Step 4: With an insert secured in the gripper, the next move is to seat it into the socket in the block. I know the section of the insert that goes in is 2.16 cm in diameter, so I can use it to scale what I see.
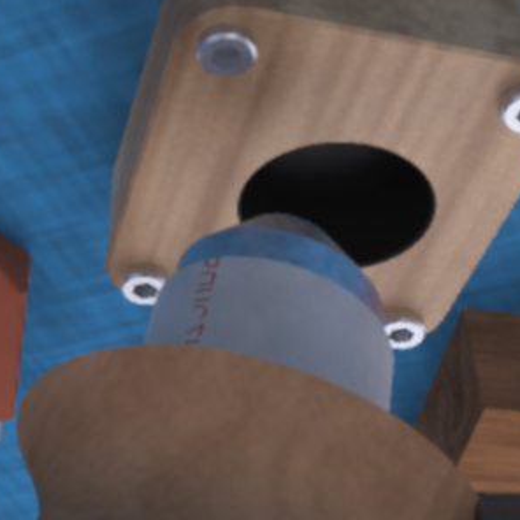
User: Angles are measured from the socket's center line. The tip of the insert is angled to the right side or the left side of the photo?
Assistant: It is angled to the right side.
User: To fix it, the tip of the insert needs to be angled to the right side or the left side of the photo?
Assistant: It needs to be angled to the left side.
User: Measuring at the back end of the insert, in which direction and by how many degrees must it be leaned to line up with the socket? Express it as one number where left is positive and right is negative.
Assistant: -12°
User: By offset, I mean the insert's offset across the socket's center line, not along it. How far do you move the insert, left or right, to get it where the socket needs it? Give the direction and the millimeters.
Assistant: 5.9 mm right
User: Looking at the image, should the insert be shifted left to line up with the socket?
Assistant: No
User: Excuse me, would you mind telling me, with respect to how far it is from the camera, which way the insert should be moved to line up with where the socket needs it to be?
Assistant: Farther from the camera
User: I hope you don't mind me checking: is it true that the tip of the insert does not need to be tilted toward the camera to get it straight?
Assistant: No
